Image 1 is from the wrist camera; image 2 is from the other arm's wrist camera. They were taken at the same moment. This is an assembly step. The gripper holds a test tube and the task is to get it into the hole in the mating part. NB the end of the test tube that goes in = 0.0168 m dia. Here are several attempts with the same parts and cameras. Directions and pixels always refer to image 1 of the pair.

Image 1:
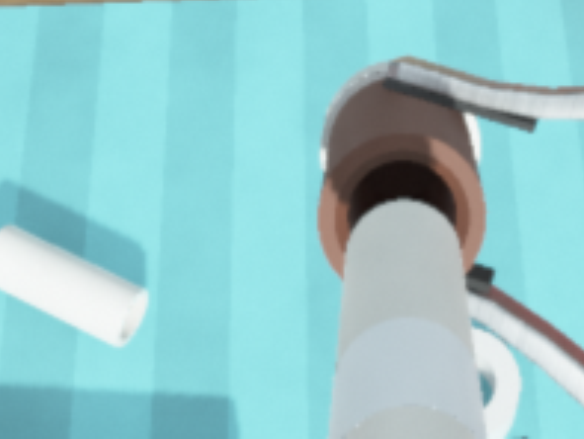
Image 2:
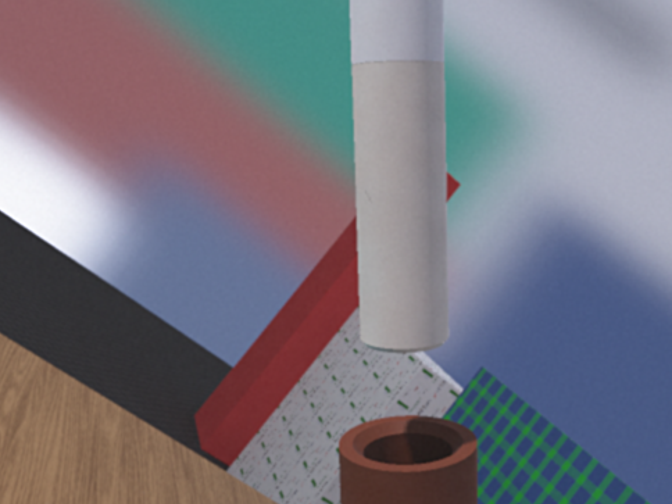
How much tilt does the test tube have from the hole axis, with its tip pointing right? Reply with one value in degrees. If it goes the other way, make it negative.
0

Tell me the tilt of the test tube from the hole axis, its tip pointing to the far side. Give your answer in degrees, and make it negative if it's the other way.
0
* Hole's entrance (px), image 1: x=402, y=218
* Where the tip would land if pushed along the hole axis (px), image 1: x=402, y=219

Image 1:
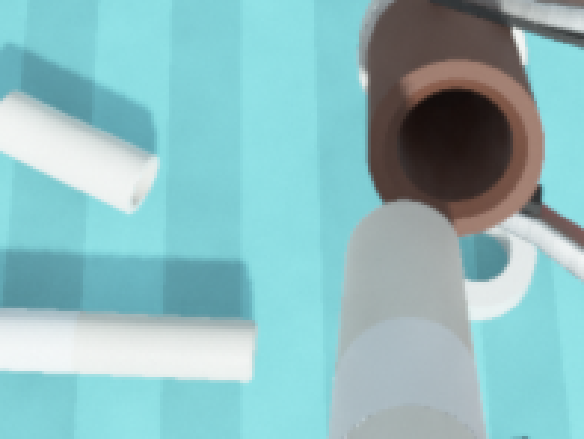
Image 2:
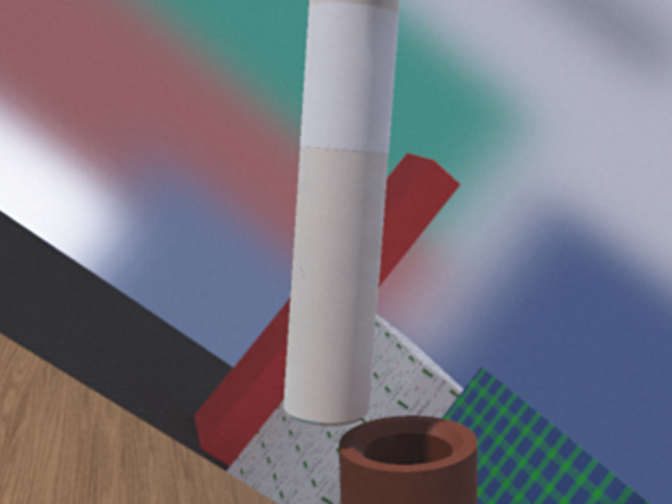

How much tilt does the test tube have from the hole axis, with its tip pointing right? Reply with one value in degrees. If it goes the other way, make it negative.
0

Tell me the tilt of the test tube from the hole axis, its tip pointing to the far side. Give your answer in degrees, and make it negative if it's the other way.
+6
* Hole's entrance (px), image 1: x=456, y=149
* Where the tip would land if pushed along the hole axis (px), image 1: x=402, y=243

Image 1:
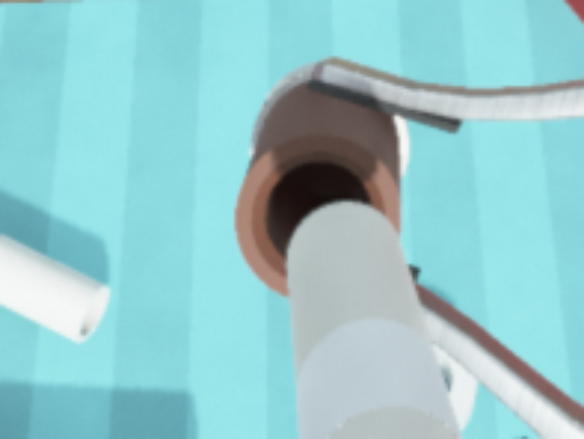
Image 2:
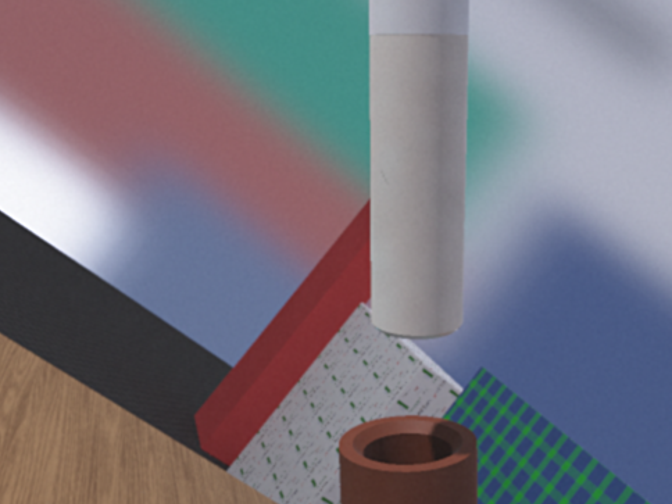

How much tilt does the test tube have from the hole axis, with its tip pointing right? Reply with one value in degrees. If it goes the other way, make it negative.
-5

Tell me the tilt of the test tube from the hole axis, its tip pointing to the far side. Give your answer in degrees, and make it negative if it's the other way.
+1
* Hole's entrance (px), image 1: x=318, y=218
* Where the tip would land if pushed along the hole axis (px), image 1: x=348, y=212
